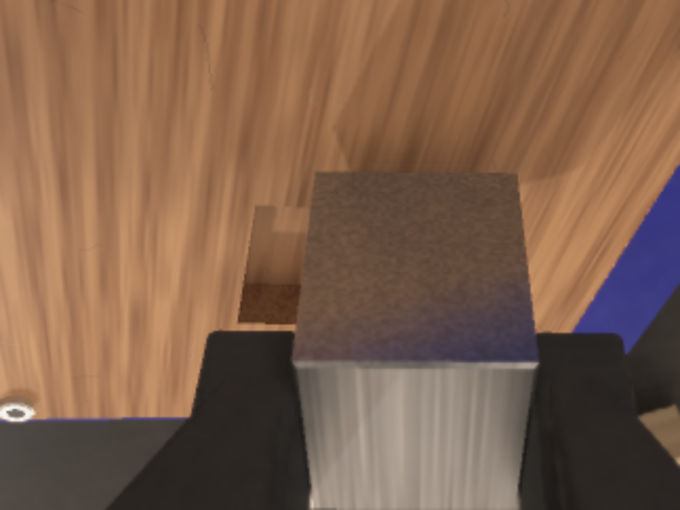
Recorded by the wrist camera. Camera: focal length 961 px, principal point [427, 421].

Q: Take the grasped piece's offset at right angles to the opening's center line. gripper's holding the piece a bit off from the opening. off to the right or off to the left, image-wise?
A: to the right
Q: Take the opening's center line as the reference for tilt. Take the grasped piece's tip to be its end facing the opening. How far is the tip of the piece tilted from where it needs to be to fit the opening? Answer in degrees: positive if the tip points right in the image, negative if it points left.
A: +9°
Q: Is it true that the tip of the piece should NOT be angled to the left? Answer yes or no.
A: no
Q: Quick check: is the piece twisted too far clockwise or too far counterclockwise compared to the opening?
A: counterclockwise
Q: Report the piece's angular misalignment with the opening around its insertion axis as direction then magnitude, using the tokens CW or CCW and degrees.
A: CCW 13
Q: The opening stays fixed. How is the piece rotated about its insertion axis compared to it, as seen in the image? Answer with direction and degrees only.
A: counterclockwise 13 degrees
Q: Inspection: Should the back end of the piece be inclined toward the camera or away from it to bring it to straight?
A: The back end should be inclined 12° away from the camera.
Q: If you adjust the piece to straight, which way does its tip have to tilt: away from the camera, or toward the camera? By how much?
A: Toward the camera, 12 degrees
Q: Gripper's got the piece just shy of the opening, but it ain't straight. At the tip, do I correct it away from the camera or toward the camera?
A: Toward
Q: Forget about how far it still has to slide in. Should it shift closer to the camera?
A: No
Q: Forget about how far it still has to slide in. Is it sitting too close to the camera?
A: Yes
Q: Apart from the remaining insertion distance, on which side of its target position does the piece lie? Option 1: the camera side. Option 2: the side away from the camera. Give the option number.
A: 1
